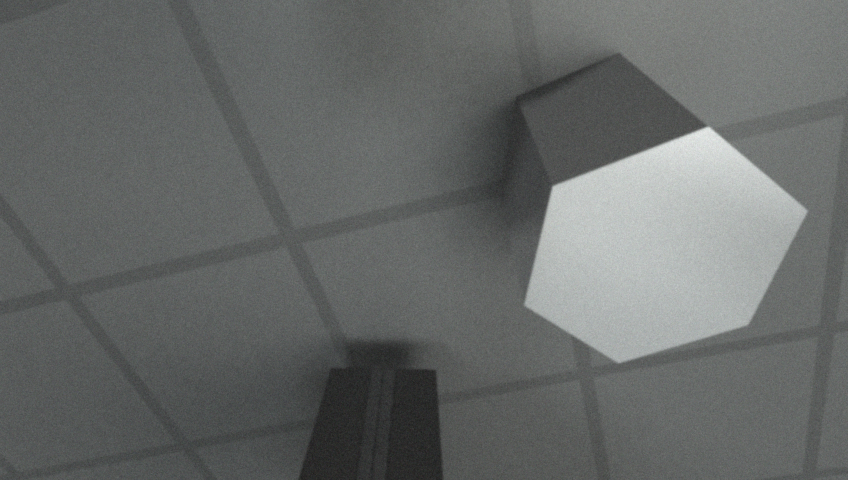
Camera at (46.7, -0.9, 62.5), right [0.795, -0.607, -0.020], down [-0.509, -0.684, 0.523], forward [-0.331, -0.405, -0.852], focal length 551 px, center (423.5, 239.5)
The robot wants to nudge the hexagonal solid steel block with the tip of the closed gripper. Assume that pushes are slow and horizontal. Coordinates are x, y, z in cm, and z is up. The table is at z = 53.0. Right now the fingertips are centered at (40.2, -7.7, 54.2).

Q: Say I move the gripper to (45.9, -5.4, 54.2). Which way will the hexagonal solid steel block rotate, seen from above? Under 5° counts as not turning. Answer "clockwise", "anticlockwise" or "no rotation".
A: clockwise
